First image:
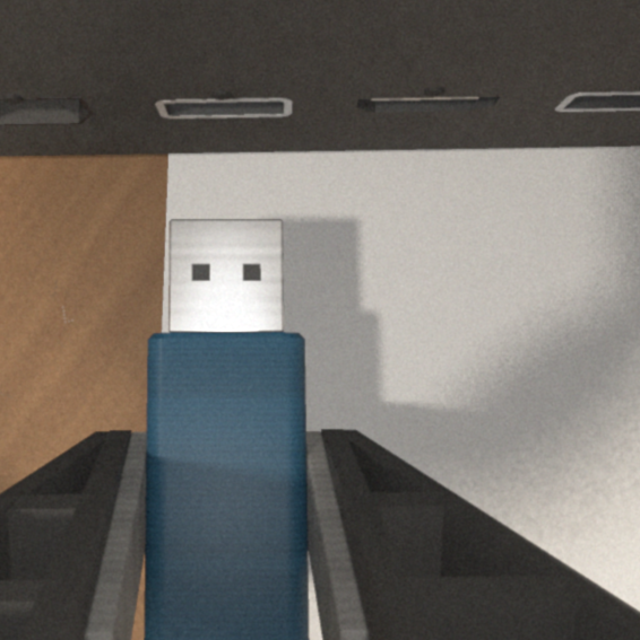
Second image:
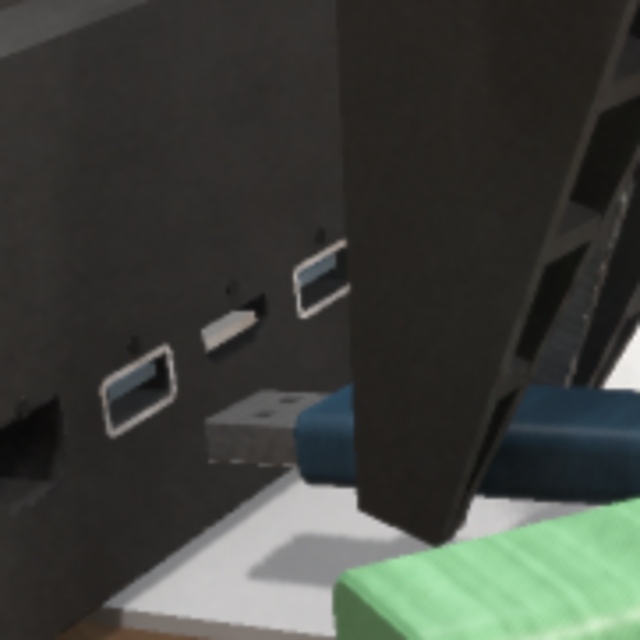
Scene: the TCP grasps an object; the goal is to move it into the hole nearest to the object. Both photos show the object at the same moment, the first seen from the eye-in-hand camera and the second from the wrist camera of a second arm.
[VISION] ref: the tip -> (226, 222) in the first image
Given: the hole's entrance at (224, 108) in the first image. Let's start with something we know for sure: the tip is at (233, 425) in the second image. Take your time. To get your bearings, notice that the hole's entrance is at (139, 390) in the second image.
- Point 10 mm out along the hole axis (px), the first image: (225, 201)
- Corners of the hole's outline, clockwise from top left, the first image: (162, 102), (284, 100), (284, 114), (168, 116)
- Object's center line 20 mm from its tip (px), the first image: (226, 411)
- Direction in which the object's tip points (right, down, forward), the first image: [0.00, -0.99, 0.15]
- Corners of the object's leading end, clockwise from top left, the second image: (202, 420), (260, 389), (264, 429), (206, 461)
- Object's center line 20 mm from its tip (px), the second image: (400, 434)
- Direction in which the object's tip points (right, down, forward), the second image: [-0.82, -0.06, 0.57]
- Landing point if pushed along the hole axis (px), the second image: (143, 419)
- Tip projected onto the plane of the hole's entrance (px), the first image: (225, 117)

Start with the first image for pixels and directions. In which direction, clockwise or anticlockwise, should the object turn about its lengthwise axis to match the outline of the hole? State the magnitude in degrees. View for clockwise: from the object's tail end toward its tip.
3° anticlockwise

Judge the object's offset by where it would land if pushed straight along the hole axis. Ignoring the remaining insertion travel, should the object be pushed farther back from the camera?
No.

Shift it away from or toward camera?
Toward

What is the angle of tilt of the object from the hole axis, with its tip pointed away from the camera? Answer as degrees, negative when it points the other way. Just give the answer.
0
